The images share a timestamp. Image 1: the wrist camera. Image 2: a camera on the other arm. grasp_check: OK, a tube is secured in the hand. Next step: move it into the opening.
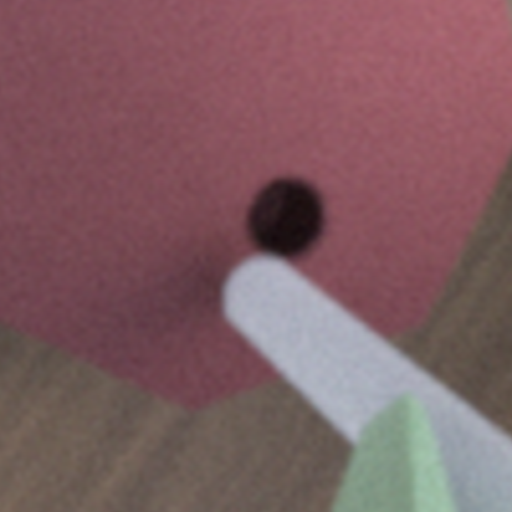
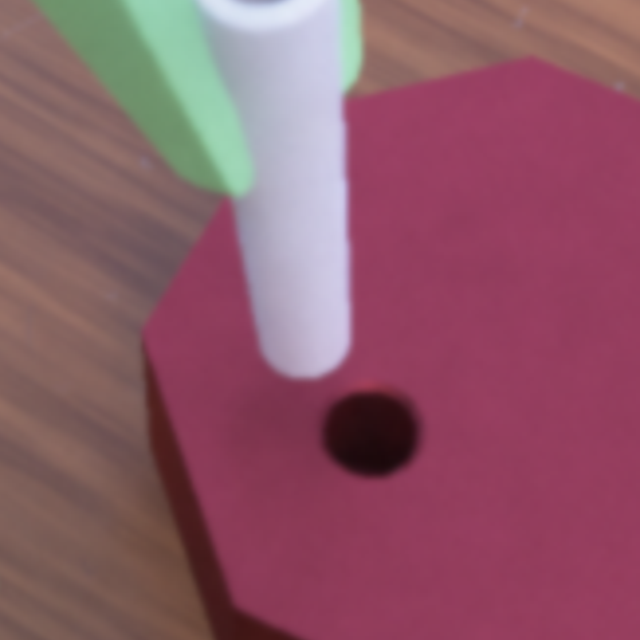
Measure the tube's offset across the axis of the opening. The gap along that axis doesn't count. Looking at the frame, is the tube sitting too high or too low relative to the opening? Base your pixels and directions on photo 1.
Too low
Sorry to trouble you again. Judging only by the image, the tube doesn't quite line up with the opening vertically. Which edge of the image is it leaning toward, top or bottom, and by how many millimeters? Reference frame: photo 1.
Bottom, 7.4 mm
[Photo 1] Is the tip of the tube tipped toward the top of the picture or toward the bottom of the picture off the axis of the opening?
up
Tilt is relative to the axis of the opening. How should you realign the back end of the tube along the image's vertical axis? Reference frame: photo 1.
Tilt it up
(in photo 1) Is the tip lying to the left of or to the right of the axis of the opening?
left
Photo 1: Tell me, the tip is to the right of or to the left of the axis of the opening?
left
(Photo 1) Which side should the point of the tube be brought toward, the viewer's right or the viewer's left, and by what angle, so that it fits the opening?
The viewer's right, 7.8°
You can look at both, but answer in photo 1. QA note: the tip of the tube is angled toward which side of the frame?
Left
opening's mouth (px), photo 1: [289, 219]
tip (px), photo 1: [259, 294]
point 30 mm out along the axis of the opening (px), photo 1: [366, 265]
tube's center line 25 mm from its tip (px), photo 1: [351, 374]
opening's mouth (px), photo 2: [371, 429]
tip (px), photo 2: [304, 335]
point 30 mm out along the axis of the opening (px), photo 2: [409, 277]
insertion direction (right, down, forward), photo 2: [-0.05, 0.42, 0.91]
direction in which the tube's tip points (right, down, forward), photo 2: [0.06, 0.29, 0.96]
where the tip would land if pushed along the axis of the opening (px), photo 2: [298, 378]
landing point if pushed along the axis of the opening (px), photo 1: [241, 278]
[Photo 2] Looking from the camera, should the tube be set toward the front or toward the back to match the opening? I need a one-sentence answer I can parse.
It should be set toward the front.
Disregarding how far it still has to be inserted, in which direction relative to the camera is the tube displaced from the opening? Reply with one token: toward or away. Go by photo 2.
away
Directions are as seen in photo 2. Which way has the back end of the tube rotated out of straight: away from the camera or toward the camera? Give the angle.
Toward the camera, 9.4°
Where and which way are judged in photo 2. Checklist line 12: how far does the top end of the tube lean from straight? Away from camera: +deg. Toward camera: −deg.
-9.4°
